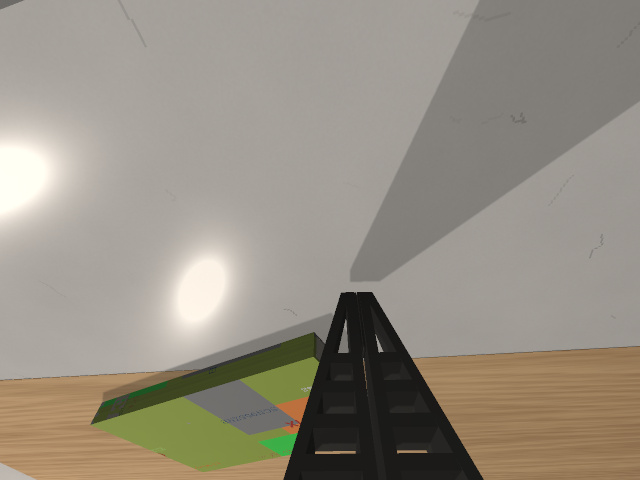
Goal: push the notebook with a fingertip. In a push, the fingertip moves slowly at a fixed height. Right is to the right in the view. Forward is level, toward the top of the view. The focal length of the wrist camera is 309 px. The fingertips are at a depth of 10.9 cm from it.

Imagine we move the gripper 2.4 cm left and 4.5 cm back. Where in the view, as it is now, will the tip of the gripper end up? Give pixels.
(294, 366)

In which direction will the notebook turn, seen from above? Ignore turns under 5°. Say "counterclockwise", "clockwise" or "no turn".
no turn

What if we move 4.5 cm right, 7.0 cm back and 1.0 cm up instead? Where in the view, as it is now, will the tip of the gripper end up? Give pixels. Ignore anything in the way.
(444, 415)
